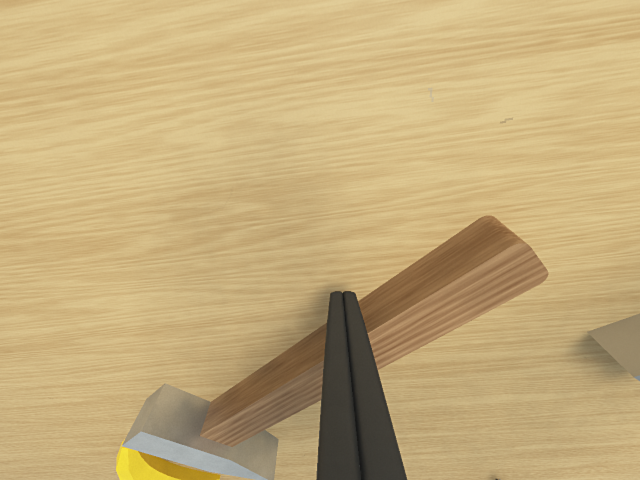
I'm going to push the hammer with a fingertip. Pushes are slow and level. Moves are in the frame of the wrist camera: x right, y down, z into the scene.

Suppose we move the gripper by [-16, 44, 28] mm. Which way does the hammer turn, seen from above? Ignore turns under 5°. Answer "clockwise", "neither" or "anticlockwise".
clockwise
